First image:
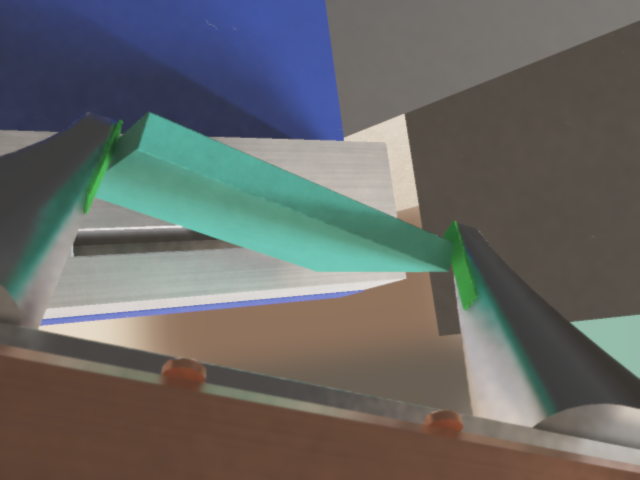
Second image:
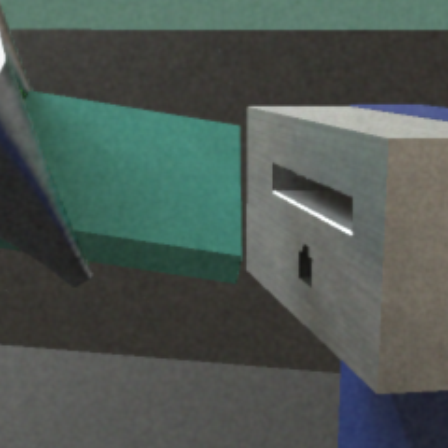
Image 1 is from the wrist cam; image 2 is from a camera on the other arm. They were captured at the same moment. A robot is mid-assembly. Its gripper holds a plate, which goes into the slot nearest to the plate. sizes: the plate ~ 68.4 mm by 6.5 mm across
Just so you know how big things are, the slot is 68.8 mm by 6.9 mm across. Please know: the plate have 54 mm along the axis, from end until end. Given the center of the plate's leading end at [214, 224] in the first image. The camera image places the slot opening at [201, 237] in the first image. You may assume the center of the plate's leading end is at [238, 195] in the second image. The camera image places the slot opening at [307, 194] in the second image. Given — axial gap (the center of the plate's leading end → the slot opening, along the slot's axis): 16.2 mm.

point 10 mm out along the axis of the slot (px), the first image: [209, 230]
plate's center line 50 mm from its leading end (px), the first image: [312, 205]
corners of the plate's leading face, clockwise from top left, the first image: [86, 166], [322, 250], [317, 272], [78, 191]
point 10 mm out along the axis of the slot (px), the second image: [265, 194]
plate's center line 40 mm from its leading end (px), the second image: [63, 167]
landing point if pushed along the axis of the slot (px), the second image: [307, 194]
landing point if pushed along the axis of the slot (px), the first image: [201, 237]
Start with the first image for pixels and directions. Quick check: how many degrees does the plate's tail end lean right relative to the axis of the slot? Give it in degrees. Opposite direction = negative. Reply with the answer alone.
+9.0
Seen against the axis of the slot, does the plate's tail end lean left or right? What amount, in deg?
right, 9.0°
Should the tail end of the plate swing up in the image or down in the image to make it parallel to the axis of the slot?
up
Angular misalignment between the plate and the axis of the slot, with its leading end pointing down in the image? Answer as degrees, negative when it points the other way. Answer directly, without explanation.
-7.9
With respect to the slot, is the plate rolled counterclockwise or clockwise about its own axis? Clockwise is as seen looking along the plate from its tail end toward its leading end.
clockwise
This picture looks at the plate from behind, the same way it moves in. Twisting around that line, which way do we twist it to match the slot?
Counterclockwise.
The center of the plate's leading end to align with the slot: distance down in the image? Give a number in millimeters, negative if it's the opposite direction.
+0.1
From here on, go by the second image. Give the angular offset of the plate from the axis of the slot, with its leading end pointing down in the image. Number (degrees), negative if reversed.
+10.0
